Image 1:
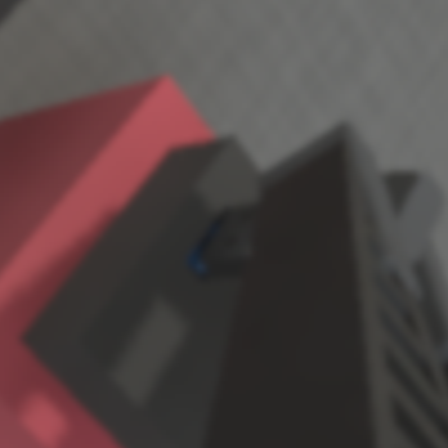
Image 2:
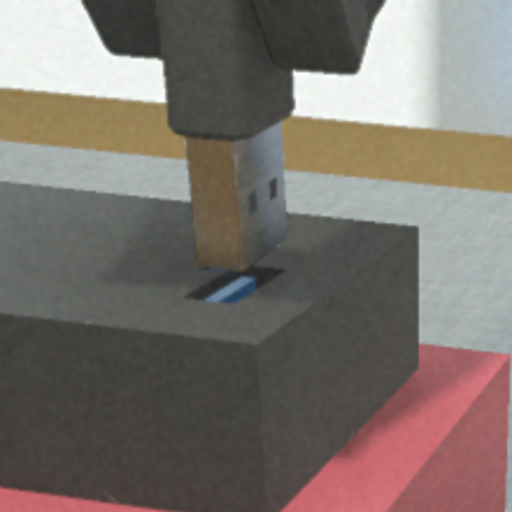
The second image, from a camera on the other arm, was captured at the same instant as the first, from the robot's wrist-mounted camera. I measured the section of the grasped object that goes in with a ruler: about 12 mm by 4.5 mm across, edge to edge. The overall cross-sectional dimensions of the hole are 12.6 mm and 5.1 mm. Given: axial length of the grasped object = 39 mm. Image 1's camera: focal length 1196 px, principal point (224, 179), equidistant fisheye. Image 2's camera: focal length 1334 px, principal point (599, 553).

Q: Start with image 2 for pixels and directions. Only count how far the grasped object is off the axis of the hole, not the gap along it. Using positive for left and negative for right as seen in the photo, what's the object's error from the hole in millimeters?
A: -0.8 mm
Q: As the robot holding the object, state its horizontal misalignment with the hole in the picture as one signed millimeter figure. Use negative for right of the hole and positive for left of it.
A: -0.8 mm
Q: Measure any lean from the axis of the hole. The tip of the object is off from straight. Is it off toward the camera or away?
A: away
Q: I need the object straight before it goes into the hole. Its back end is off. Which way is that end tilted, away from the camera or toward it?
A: Toward the camera.
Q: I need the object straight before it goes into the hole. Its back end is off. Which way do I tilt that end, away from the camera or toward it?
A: Away from the camera.
